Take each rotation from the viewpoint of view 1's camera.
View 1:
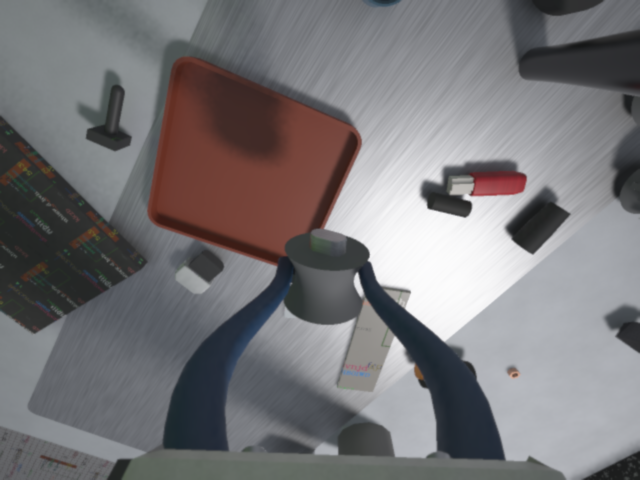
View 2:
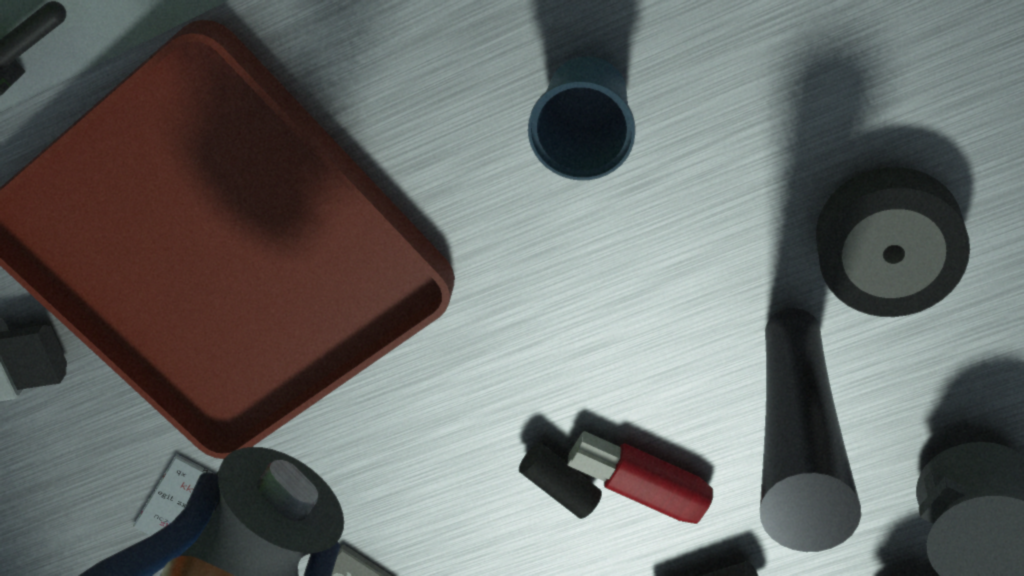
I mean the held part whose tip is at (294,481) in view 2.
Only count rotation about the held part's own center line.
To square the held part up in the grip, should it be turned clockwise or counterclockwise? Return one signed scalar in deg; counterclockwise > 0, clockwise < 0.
28
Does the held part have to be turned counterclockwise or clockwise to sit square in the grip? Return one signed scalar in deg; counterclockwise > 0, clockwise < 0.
28
